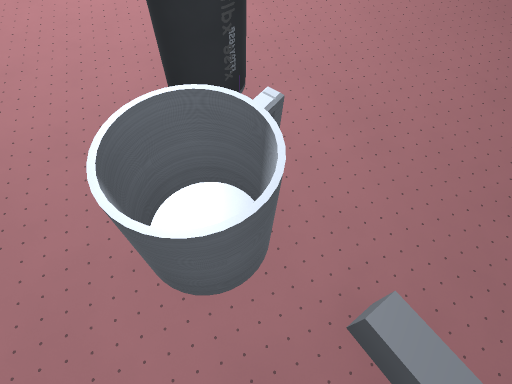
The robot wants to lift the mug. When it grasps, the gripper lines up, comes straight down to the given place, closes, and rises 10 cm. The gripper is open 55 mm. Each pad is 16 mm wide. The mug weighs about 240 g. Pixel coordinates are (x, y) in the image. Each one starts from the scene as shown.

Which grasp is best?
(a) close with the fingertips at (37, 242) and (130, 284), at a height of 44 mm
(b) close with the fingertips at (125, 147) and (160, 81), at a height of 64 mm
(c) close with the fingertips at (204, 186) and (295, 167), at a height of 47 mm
(c)

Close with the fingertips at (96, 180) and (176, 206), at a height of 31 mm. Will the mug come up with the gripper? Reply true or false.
true

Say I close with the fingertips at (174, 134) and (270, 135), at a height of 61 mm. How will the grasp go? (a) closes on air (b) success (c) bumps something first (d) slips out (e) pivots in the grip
c

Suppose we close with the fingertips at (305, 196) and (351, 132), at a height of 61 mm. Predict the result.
The fingers miss it, and close on air.

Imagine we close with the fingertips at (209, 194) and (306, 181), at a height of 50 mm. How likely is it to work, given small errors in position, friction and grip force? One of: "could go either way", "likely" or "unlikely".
likely

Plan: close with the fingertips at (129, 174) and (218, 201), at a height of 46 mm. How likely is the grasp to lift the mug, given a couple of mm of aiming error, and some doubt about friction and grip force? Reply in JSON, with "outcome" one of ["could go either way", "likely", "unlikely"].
{"outcome": "likely"}
